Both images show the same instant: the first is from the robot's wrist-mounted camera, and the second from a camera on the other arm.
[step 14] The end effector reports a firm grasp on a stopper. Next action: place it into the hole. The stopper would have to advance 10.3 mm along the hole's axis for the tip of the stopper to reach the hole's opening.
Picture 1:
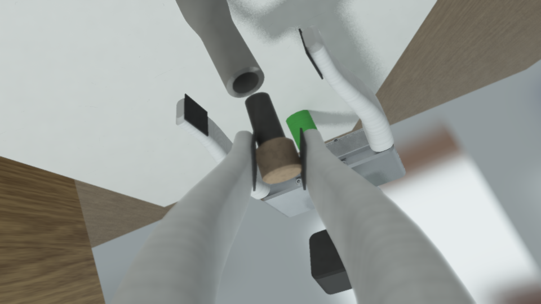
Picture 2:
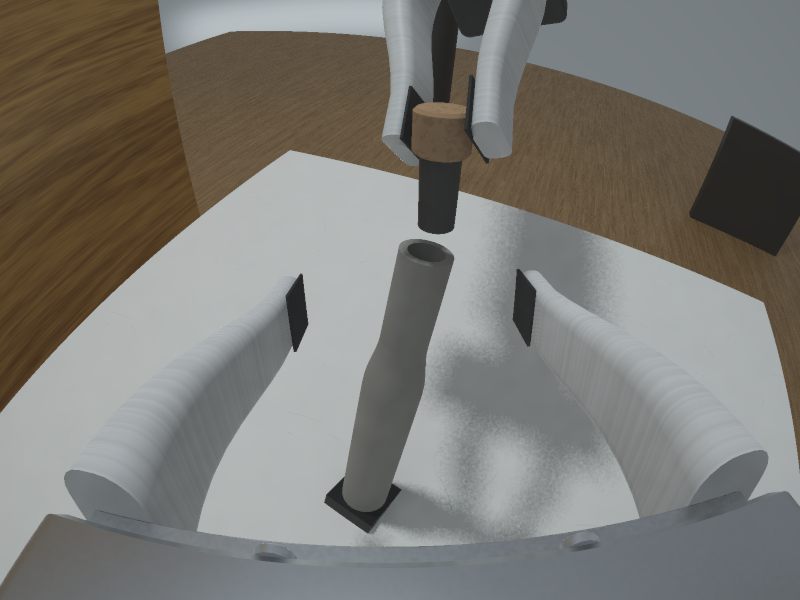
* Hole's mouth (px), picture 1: (245, 83)
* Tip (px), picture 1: (257, 99)
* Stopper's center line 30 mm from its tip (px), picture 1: (278, 161)
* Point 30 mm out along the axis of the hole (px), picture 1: (273, 133)
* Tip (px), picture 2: (436, 225)
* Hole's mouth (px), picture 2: (426, 252)
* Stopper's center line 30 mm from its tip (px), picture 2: (442, 130)
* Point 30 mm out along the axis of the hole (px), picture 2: (448, 162)
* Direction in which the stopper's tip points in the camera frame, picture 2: [-0.02, 0.79, 0.61]
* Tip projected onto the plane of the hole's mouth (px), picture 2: (428, 254)
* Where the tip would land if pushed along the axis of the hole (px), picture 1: (248, 83)
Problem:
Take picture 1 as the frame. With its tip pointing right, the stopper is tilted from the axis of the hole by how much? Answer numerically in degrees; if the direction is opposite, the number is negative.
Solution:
8
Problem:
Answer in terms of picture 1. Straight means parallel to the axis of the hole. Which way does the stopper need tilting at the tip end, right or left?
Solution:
Left
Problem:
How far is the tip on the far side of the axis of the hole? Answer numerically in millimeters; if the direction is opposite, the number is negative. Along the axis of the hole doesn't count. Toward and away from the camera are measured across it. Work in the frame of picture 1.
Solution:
1.3
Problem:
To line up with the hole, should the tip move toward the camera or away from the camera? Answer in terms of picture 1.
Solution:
Toward
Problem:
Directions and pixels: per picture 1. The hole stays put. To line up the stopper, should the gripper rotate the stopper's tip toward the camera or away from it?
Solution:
Rotate the tip 6° away from the camera.
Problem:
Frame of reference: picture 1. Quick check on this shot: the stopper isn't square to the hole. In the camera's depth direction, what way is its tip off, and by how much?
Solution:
Toward the camera, 6°
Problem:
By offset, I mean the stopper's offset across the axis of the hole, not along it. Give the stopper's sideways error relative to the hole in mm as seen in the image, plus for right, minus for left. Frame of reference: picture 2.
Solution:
+0.8 mm
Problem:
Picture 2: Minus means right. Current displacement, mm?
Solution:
-0.8 mm
